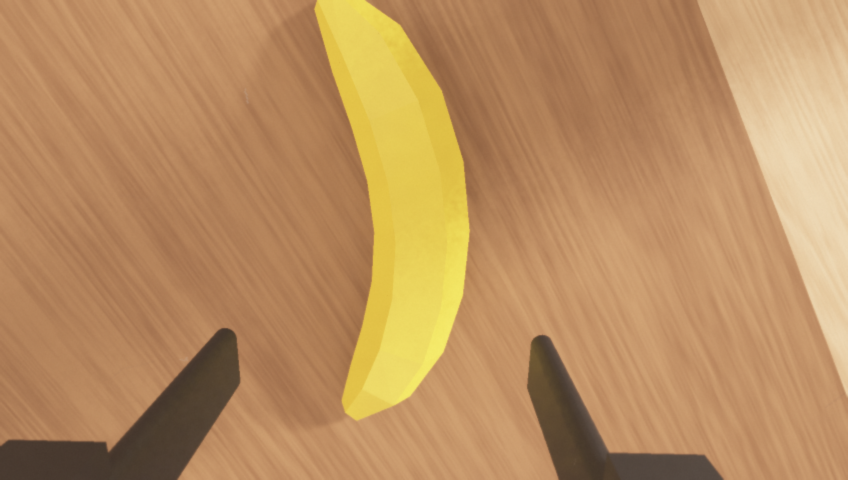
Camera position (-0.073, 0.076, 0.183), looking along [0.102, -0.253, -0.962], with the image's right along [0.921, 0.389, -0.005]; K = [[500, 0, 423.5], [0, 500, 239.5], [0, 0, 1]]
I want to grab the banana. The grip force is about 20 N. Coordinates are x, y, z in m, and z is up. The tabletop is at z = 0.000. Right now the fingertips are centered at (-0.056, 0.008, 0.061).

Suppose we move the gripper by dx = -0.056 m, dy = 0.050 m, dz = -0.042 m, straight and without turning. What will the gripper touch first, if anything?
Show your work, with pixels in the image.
Path of the gripper's tip: (384, 361) to (288, 101)
Height above the table: 0.061 m to 0.019 m
After 0.067 m, a finger hits the banana at (441, 183).
Answer: The banana

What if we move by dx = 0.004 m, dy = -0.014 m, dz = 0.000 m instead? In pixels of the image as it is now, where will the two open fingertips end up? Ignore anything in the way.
(237, 402) and (518, 409)

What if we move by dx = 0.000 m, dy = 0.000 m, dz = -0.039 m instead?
(280, 301) and (506, 306)
